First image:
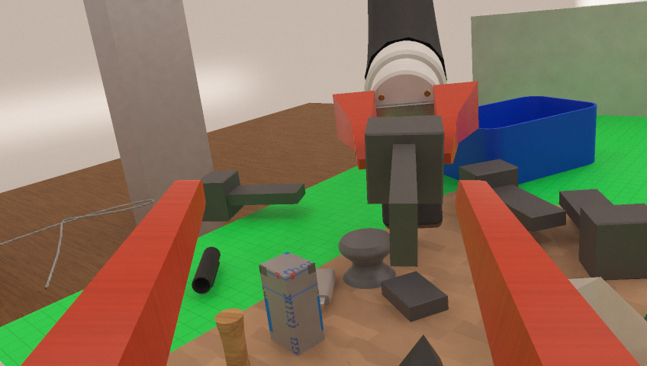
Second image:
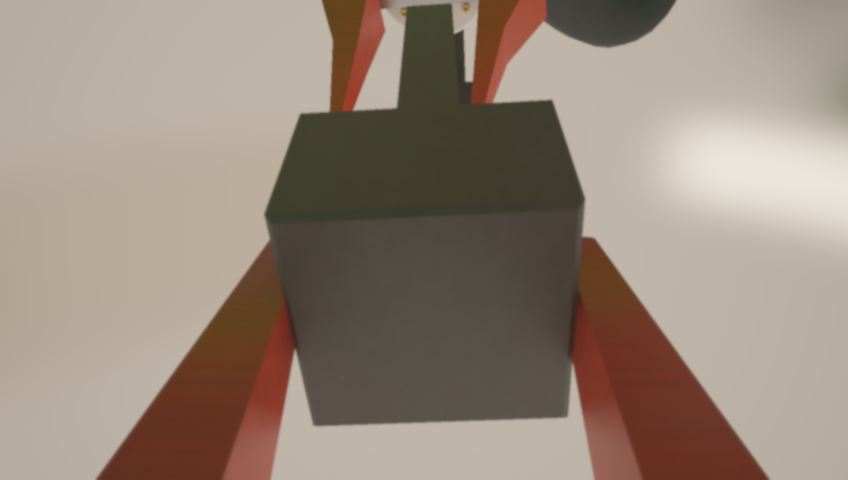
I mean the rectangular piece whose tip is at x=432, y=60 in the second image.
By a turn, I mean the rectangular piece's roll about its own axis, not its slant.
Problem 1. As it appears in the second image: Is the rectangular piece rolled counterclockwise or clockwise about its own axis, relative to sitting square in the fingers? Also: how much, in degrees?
3 degrees counterclockwise
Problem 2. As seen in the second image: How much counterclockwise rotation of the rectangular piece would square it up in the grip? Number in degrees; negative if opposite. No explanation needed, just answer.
-3
